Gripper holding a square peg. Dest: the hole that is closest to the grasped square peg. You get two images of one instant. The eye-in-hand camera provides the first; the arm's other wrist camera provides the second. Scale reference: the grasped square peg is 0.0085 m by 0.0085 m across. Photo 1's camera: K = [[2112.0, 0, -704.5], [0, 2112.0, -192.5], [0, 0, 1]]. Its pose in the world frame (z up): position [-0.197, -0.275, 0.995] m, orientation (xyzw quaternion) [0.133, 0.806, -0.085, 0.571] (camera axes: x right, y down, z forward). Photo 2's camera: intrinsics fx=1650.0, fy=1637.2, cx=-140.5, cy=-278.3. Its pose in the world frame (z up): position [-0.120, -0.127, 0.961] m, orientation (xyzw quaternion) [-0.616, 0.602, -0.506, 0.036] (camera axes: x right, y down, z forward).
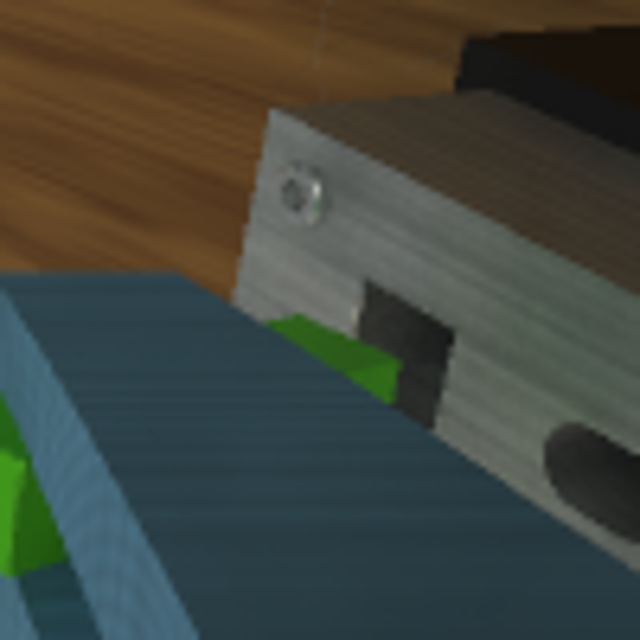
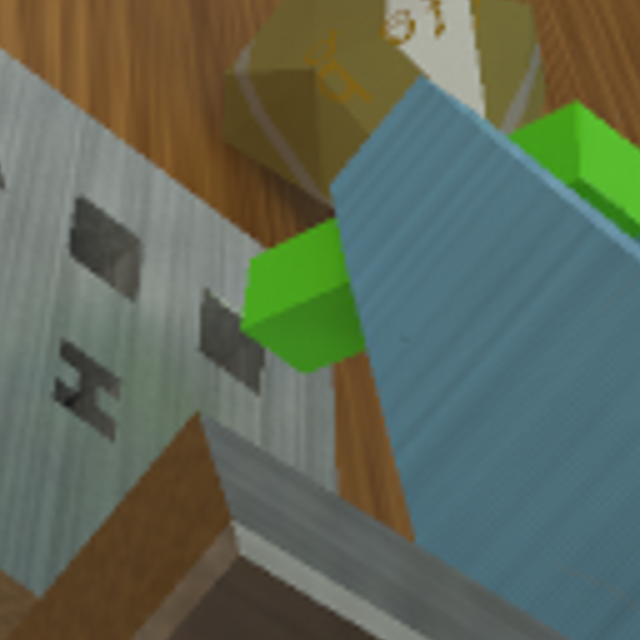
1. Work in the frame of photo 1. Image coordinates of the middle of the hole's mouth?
(397, 354)

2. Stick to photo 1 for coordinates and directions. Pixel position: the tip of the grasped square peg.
(341, 386)

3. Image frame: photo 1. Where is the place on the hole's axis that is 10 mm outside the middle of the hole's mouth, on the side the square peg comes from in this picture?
(298, 367)

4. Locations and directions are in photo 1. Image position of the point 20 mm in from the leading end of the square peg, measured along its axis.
(170, 433)

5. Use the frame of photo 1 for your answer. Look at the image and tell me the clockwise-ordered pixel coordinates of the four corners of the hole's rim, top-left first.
(364, 279), (454, 331), (431, 432), (343, 376)

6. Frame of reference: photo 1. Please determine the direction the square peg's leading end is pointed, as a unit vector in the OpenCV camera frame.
[0.87, -0.03, 0.50]

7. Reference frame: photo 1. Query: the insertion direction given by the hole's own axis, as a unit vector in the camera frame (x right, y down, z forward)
[0.94, -0.02, 0.33]

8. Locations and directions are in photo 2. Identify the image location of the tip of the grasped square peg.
(275, 316)

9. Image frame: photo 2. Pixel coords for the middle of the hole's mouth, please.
(233, 342)

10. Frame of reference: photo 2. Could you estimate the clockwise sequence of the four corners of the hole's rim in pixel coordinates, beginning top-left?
(203, 287), (265, 333), (264, 398), (199, 350)

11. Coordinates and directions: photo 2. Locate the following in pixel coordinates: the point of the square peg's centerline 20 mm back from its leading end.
(427, 249)

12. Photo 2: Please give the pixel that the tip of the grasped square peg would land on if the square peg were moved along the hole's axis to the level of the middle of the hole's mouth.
(225, 349)

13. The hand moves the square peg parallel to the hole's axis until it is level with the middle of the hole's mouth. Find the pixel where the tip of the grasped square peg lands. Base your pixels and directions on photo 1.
(412, 376)

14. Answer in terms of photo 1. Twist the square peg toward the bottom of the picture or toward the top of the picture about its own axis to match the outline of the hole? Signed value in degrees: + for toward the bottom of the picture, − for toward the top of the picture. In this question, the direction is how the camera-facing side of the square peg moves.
3

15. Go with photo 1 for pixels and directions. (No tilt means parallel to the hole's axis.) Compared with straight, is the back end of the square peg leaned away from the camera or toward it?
Toward the camera

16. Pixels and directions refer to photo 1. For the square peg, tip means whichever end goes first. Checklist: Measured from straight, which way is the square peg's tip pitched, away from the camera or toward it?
The tip is pitched 9° away from the camera.

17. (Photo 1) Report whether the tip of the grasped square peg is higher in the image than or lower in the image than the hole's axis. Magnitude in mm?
lower, 1.8 mm

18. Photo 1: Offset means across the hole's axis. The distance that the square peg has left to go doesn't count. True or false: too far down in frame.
True

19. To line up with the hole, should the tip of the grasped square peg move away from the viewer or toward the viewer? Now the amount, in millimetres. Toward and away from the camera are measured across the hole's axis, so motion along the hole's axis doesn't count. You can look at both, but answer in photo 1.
away, 0.9 mm
